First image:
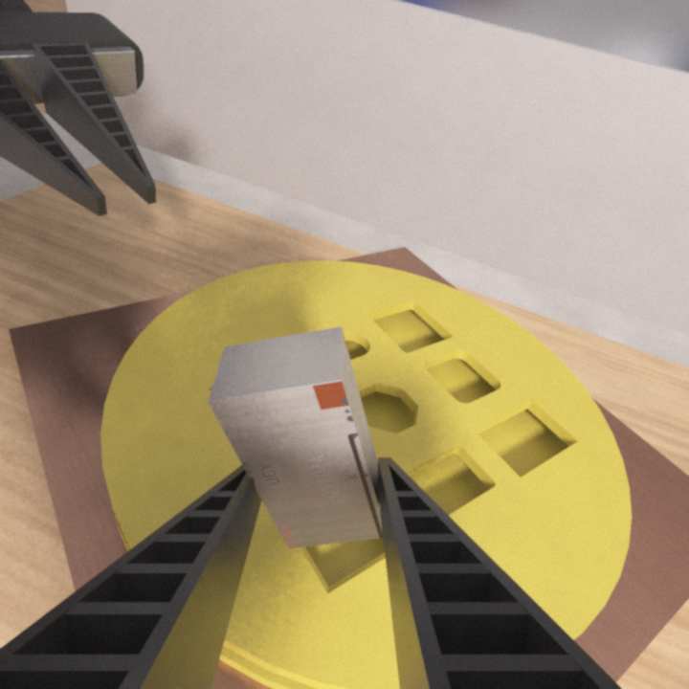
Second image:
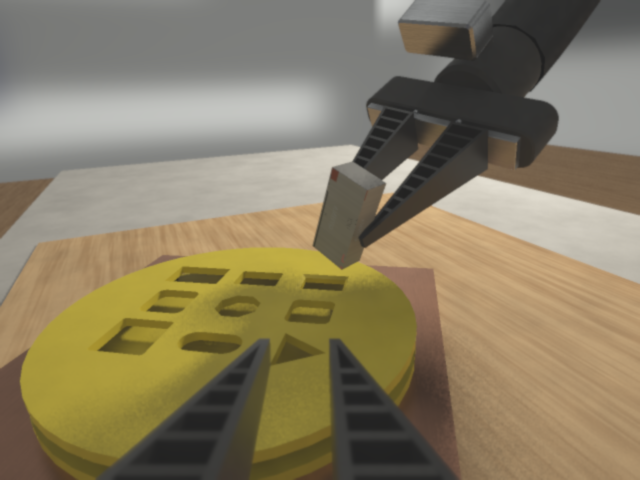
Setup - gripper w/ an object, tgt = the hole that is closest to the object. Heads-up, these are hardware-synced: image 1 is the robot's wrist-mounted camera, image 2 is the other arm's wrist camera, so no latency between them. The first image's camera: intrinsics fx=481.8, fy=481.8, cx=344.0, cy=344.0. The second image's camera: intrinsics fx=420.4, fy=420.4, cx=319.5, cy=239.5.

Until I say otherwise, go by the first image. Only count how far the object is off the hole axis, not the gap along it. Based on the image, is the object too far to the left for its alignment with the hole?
Yes
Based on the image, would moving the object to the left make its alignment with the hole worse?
Yes
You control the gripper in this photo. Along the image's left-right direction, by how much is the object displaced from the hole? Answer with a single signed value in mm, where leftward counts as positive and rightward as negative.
+5.8 mm
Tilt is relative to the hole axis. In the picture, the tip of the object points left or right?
right
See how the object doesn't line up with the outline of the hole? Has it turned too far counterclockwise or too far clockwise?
clockwise
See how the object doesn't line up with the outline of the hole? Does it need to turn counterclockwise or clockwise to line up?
counterclockwise
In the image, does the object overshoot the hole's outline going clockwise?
Yes.
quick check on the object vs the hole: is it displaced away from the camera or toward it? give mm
toward the camera, 7.1 mm
